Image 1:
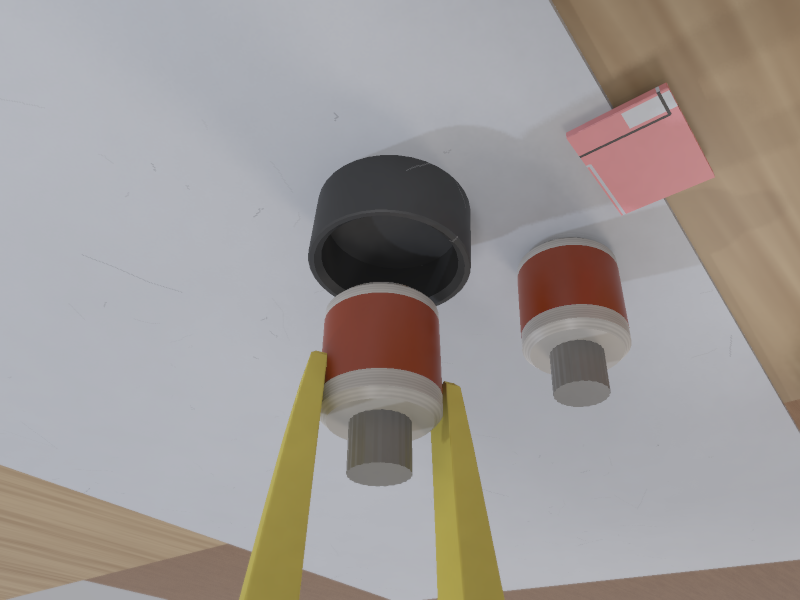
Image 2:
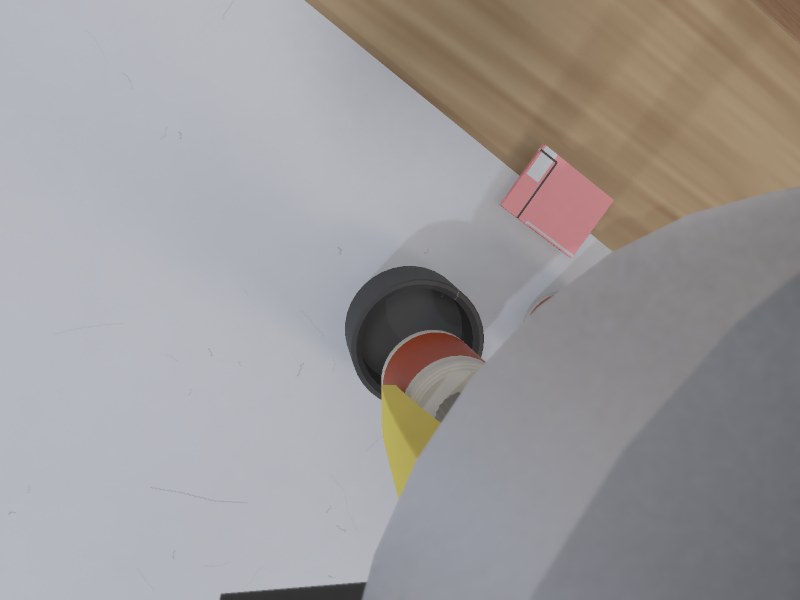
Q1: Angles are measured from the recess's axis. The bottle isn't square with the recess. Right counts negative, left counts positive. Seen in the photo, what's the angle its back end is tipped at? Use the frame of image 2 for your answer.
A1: -4°
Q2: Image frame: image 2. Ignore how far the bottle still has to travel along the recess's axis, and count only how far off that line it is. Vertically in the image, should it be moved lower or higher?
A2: Higher
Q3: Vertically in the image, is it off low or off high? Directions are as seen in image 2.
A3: Low
